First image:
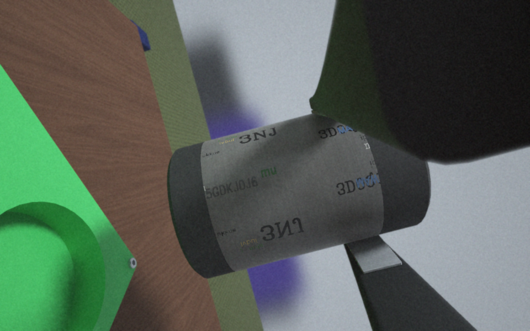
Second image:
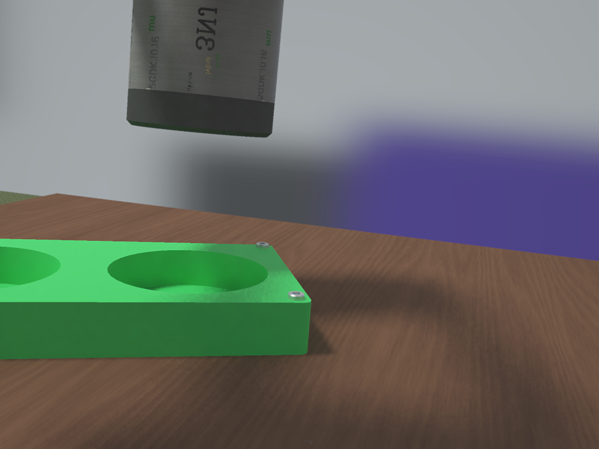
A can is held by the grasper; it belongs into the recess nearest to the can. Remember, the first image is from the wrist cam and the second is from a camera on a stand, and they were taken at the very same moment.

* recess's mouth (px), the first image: (51, 279)
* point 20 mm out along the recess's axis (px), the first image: (95, 268)
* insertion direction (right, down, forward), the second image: [-0.07, 0.98, 0.20]
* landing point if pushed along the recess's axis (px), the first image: (88, 240)
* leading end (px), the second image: (200, 130)
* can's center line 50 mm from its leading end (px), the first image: (290, 187)
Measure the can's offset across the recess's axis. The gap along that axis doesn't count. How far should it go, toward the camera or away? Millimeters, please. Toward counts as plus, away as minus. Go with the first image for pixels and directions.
+24.9 mm
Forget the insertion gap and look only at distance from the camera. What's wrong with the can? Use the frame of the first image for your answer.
Too far from the camera.
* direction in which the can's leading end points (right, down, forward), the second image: [-0.10, 0.98, 0.15]
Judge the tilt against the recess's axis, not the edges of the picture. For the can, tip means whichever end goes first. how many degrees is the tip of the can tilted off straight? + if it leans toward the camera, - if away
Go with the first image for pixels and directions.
+2.8°
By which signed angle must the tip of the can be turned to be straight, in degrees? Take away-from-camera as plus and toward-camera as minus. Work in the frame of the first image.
+2.8°
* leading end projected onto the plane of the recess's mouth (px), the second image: (194, 253)
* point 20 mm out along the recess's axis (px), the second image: (191, 223)
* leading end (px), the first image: (193, 212)
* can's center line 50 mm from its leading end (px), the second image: (208, 16)
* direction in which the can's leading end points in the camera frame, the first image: [-0.97, 0.25, 0.01]
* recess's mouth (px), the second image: (189, 269)
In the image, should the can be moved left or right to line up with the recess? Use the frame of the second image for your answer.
Left
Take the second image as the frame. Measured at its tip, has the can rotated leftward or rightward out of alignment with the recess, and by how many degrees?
Leftward, 1.6°
